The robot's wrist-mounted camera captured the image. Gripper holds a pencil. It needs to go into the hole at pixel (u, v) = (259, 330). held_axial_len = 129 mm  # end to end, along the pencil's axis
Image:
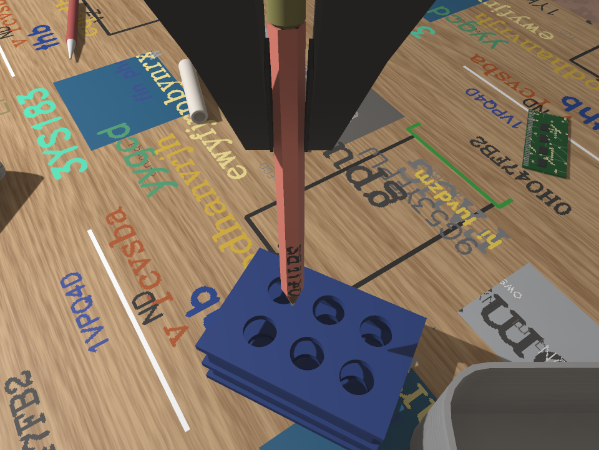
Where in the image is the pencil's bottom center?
(292, 304)
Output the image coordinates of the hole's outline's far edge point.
(259, 315)
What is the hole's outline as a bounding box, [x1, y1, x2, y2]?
[243, 315, 276, 347]
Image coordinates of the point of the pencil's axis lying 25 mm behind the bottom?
(292, 266)
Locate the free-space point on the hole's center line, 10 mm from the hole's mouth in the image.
(258, 321)
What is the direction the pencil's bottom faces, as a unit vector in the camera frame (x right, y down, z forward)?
[0.00, 0.69, 0.73]
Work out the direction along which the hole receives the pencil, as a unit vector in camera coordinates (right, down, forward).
[-0.02, 0.61, 0.79]
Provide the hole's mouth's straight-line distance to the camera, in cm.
23.1 cm
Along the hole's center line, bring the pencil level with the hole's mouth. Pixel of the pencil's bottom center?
(292, 339)
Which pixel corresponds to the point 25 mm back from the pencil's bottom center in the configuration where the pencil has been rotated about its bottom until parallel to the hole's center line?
(293, 272)
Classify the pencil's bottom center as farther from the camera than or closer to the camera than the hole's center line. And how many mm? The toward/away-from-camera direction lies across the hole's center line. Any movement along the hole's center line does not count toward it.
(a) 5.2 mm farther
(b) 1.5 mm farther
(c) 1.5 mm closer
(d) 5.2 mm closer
d
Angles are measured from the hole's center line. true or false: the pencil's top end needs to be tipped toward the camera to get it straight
true
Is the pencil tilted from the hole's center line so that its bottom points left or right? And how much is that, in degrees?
1° right
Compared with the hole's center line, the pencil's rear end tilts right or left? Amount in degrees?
1° left
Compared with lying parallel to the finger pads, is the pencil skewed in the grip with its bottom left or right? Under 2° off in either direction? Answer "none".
none
